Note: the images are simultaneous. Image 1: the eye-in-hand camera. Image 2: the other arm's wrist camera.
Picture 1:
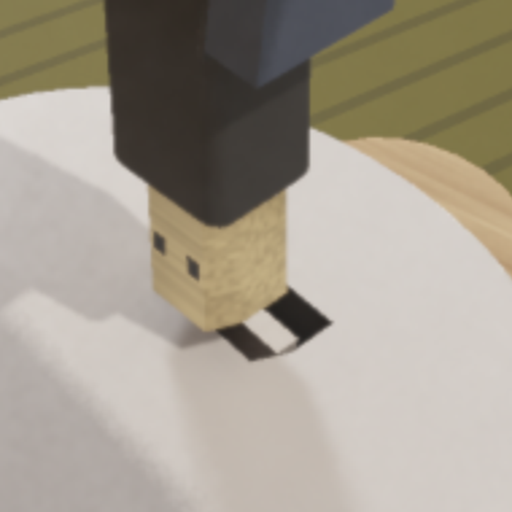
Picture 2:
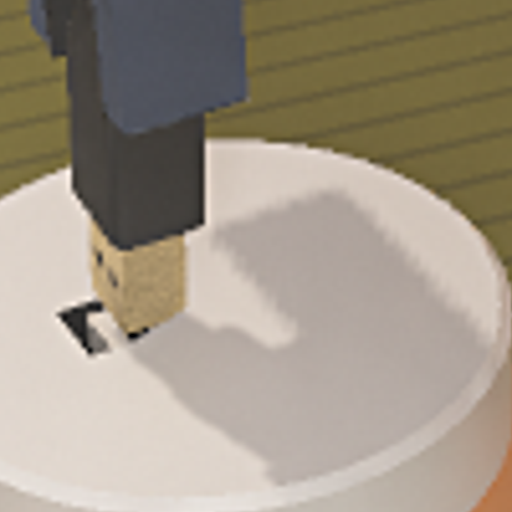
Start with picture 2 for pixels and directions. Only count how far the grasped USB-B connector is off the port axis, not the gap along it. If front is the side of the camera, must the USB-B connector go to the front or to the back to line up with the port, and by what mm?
To the back, 1 mm.
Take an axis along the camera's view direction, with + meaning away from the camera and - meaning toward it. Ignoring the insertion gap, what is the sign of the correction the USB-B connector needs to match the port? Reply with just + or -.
+
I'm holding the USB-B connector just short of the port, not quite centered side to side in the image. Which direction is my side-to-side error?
Rightward.
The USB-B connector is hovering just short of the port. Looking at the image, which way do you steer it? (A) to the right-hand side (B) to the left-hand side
B
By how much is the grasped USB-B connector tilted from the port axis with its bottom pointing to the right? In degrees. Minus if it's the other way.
-4
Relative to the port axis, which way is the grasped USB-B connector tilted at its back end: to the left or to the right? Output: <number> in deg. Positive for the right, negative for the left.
4
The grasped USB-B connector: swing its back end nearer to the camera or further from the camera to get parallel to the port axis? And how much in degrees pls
further, 5°
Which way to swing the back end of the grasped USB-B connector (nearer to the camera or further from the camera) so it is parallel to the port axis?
further
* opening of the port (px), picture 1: (257, 311)
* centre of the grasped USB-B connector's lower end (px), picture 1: (213, 289)
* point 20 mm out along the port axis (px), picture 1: (284, 114)
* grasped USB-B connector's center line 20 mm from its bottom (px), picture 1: (207, 76)
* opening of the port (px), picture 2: (108, 322)
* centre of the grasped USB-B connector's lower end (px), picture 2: (141, 302)
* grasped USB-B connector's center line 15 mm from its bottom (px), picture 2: (138, 184)
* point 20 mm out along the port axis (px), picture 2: (86, 155)
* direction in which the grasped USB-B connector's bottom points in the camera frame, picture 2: [-0.07, 0.67, 0.74]
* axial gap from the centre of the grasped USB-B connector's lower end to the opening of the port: 3 mm
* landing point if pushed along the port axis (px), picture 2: (143, 324)
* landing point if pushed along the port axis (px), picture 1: (210, 313)
